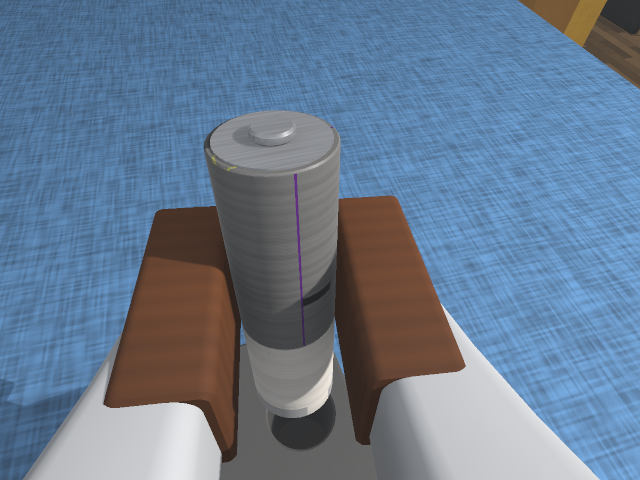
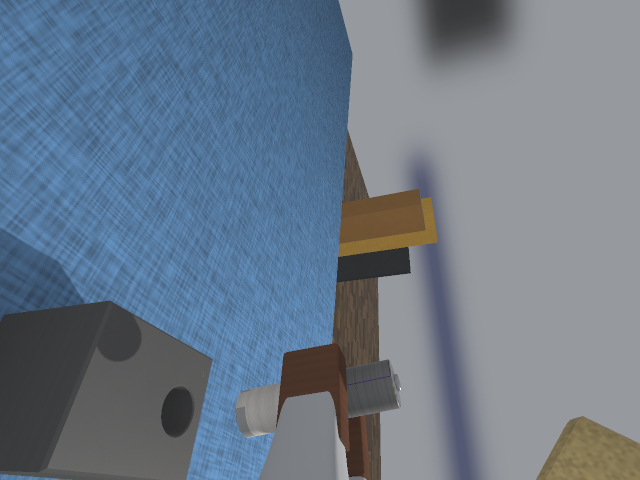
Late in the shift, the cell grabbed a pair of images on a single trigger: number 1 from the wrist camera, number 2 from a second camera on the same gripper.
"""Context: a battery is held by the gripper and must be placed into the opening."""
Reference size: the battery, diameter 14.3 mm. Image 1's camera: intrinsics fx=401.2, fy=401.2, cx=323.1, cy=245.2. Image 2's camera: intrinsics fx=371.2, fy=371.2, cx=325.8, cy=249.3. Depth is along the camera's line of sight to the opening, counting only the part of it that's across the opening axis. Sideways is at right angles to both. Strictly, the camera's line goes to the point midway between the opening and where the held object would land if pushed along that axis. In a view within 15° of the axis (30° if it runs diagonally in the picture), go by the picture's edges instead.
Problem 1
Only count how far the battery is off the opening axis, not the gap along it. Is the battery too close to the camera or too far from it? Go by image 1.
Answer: Too close

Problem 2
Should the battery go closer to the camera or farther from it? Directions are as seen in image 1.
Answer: Farther

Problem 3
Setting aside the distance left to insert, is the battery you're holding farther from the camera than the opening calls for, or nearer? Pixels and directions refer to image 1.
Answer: Nearer

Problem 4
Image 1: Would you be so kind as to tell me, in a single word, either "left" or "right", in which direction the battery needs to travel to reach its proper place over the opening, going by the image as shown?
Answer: right

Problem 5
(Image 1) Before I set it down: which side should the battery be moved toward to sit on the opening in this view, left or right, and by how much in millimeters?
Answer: Right, 1.0 millimeters

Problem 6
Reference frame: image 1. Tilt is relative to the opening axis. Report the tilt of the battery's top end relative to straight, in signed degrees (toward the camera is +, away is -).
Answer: -10°
